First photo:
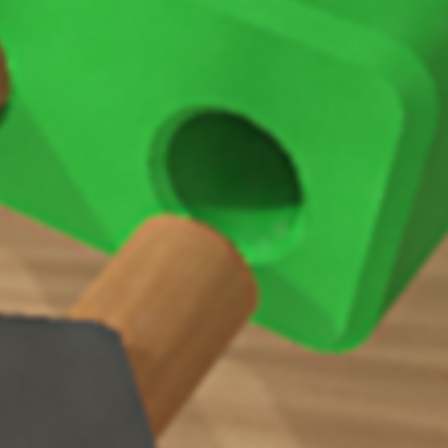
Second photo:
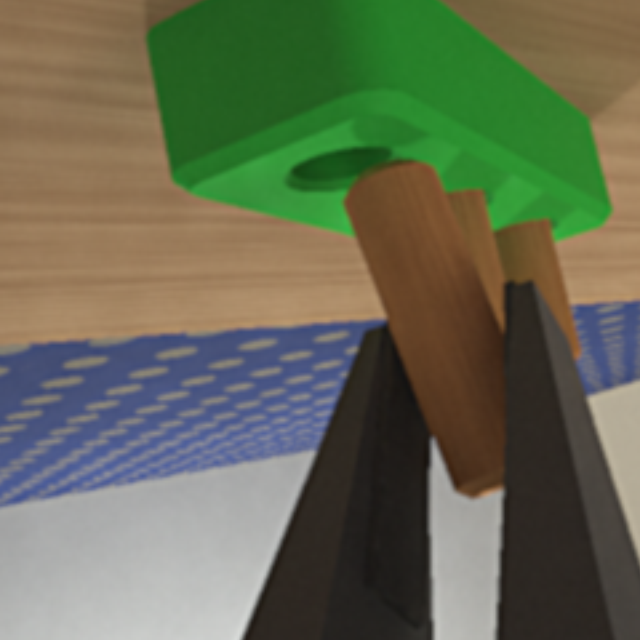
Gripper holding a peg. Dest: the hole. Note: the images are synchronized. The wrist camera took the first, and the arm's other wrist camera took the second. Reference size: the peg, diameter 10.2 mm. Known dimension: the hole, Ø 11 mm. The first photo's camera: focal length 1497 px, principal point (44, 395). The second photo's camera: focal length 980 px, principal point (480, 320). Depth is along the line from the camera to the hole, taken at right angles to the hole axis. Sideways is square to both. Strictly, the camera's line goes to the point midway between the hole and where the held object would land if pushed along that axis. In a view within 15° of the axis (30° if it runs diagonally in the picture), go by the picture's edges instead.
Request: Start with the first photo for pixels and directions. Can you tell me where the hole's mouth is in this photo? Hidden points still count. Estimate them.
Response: (226, 186)

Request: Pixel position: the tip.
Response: (204, 260)

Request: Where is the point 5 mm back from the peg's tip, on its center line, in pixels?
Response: (168, 305)

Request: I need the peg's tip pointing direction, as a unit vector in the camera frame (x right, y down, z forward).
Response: [0.56, -0.68, 0.47]

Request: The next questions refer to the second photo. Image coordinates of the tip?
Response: (385, 177)

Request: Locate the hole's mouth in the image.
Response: (343, 170)

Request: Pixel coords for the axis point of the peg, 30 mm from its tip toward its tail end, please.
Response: (493, 447)

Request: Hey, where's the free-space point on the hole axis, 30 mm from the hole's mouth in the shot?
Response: (403, 448)

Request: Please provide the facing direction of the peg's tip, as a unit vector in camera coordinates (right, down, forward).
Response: [-0.37, -0.90, 0.22]

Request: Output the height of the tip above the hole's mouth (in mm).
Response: 3 mm

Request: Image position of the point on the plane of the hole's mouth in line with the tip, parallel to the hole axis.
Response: (380, 154)

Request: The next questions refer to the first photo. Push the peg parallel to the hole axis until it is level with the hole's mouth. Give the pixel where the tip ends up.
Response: (222, 242)

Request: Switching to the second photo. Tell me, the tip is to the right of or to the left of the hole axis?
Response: right

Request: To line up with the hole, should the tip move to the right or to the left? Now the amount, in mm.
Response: left, 4 mm

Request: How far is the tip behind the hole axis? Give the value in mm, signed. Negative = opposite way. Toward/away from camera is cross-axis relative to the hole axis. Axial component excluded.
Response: -3

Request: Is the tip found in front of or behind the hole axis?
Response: in front

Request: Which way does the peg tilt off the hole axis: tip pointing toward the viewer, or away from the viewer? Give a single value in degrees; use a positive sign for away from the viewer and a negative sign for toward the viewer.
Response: +4

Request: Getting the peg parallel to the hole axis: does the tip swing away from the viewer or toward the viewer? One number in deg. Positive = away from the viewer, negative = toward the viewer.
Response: -4

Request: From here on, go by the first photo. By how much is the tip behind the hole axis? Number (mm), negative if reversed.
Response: +4

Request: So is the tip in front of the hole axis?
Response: no
